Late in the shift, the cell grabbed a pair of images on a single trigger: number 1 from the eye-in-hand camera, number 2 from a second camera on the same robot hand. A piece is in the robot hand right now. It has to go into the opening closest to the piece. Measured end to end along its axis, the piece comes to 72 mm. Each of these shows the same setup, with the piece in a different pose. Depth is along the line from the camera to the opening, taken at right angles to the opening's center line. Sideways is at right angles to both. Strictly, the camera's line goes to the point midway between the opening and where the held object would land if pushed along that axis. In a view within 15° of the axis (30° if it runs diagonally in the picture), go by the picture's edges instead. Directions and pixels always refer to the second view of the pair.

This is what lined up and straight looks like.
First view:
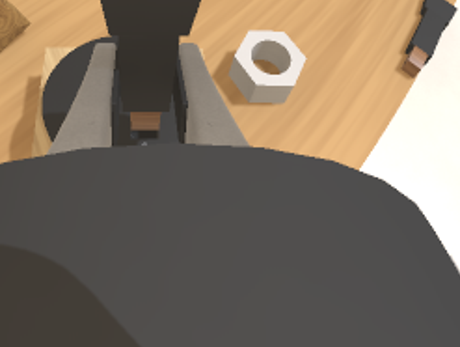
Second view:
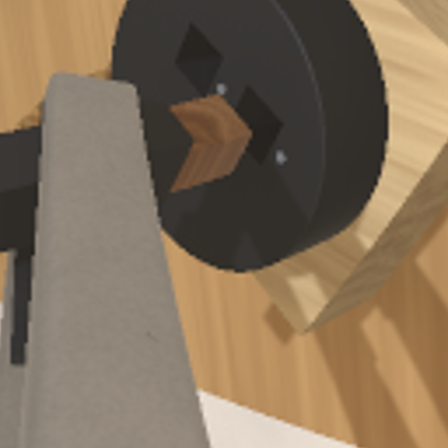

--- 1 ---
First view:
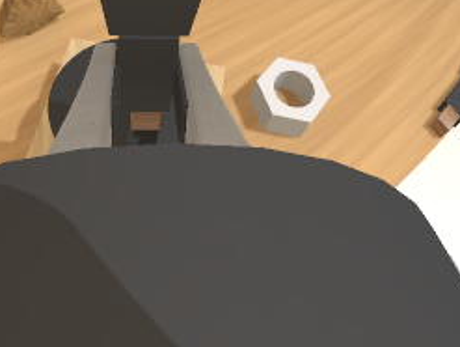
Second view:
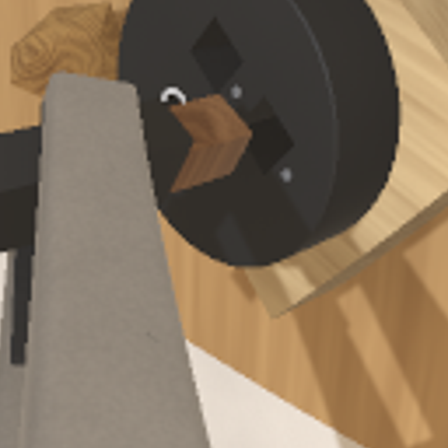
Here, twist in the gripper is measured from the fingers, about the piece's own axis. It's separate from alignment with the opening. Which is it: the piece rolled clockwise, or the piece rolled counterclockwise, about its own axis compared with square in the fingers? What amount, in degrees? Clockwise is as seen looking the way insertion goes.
0.0 degrees
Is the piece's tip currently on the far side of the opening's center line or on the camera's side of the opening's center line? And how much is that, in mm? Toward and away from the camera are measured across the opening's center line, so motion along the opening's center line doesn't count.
1 mm to the far side
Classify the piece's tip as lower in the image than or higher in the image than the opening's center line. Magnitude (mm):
2 mm higher
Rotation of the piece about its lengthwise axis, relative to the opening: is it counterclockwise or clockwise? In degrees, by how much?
12.8 degrees counterclockwise
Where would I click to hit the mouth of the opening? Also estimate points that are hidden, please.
(264, 136)
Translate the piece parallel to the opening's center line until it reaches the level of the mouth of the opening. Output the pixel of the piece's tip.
(255, 124)

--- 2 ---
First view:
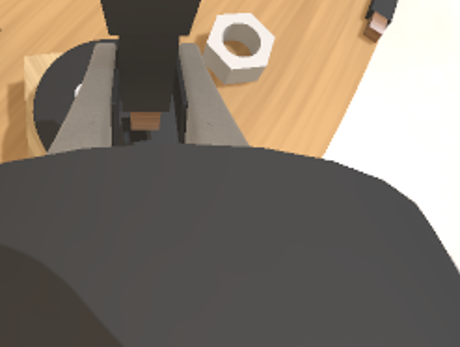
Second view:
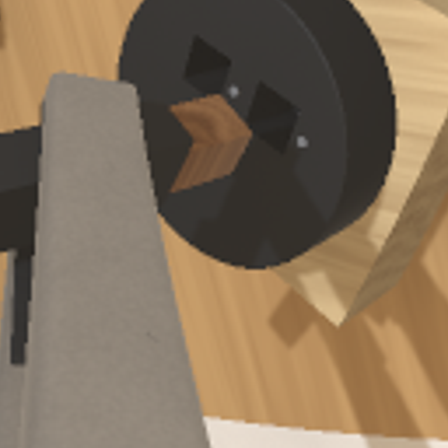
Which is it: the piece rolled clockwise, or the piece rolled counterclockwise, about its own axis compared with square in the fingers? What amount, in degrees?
0.0 degrees
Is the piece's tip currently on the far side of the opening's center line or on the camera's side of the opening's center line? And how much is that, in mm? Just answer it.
3 mm to the camera's side
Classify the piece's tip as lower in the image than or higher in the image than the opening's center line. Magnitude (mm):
0 mm
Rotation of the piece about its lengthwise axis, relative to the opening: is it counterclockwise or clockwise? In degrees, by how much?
9.0 degrees clockwise
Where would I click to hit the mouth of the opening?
(271, 118)
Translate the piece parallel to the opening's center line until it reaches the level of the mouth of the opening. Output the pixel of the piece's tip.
(281, 112)

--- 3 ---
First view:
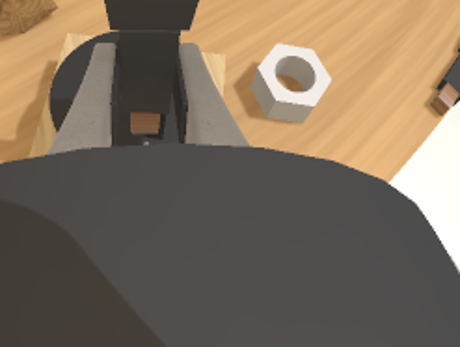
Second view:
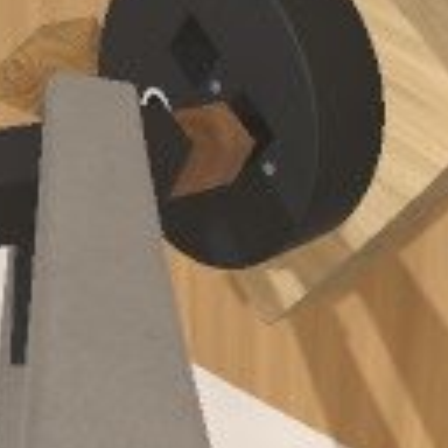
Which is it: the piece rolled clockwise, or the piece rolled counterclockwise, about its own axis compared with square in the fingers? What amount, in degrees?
0.0 degrees
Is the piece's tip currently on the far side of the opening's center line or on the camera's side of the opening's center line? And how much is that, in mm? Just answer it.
2 mm to the far side
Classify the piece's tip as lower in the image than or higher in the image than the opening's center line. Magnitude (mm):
1 mm lower
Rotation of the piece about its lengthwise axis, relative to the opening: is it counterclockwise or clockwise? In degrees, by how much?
9.4 degrees counterclockwise
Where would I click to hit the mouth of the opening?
(245, 130)
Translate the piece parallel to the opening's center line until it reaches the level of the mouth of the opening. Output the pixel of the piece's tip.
(240, 138)
